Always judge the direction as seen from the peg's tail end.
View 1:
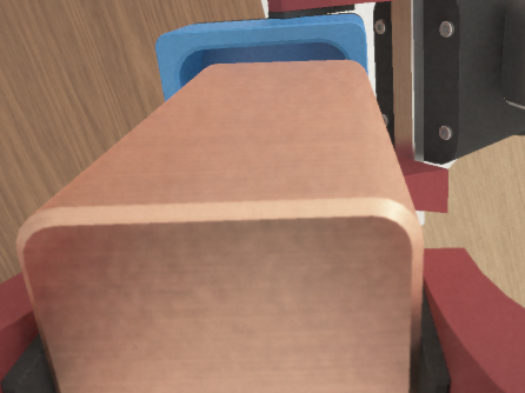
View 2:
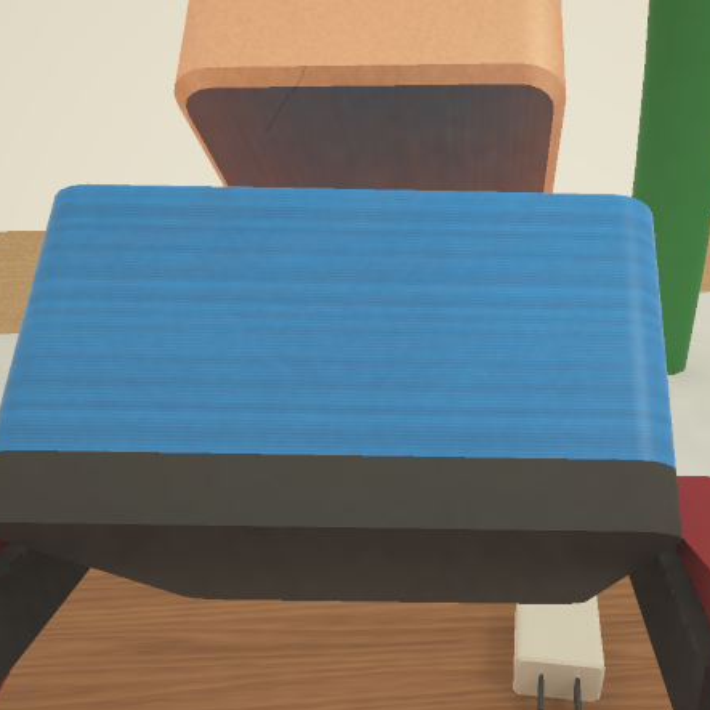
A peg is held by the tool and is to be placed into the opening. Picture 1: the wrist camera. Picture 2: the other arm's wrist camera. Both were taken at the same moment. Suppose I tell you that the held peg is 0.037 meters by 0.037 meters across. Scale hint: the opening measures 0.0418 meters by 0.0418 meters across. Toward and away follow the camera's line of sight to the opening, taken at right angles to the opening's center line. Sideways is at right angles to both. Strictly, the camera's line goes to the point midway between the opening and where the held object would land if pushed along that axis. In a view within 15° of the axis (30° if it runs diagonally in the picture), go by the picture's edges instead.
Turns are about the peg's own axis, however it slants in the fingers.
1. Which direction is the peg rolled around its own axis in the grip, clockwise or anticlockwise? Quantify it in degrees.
2° anticlockwise
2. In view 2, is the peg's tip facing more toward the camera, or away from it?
Toward
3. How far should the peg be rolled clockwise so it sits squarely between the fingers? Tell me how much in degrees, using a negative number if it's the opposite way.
2
